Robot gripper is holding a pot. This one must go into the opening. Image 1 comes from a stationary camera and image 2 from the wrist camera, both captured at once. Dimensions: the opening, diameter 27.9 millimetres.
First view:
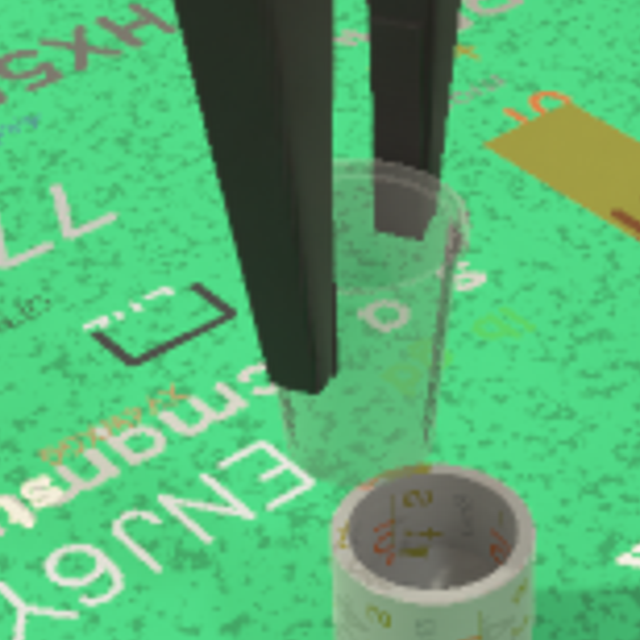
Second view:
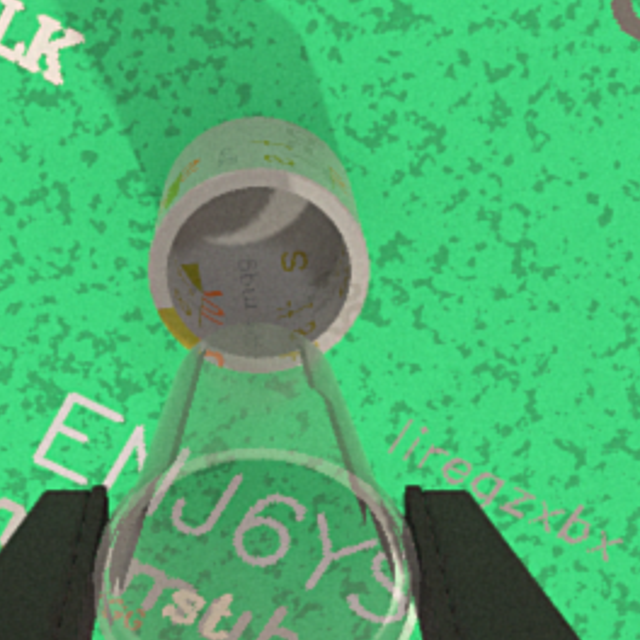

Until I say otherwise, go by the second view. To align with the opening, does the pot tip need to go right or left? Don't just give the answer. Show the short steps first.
Tip at (255, 399), opening at (258, 274)
Gap along the axis ≈ 15.4 mm
Pushed straight in, it lands at (254, 350)
Its miss has a component of 5.1 px left
Scale that way ≈ 6.58 px/mm
Offset = 5.1 / 6.58 = 0.8 mm
Answer: right
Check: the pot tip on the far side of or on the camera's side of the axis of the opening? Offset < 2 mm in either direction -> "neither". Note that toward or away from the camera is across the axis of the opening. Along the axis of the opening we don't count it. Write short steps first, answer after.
The second view: tip at (255, 399), opening at (258, 274)
The first view: tip at (360, 437), opening at (432, 529)
Let g be the gap along the axis, d the offset away from the second view's camera, and s the offset to the right in the second view
s ≈ -0.8 mm
In the second view it looks 17.5 mm out along the axis: 0.39 g + 0.92 d + 0.01 s = 17.5
In the first view it looks 14.6 mm out along the axis: 0.73 g + 0.23 d - 0.64 s = 14.6
Solving: g = 15.4 mm, d = 12.5 mm
Answer: far side
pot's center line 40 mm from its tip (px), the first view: (354, 234)
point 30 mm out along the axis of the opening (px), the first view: (432, 386)
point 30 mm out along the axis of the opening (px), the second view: (260, 366)
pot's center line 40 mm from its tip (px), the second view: (256, 580)
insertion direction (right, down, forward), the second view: [0.00, -0.30, 0.95]
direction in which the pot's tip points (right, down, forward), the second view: [0.00, -0.30, 0.95]
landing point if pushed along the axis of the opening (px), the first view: (362, 509)
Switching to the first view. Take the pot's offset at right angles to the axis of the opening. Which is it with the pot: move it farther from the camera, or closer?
Move it closer to the camera, 5.2 mm.
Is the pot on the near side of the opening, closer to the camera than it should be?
No
